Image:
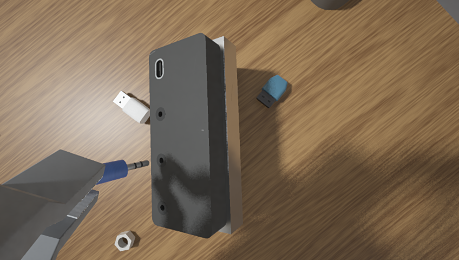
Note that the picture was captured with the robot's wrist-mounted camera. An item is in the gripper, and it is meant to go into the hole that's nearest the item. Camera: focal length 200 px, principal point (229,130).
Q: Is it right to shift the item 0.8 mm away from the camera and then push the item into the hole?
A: No. Tilt the item's tail end 5 degrees up in the image and 8 degrees towards the camera, pivoting on its leading end. Then make that move, and slide it straight in.
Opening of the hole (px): (161,160)
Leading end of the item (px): (148,162)
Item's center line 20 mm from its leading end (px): (111,171)
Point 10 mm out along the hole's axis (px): (147,162)
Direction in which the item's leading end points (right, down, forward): [0.59, -0.08, 0.80]
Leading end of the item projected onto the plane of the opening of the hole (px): (162,160)
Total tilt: 9 degrees
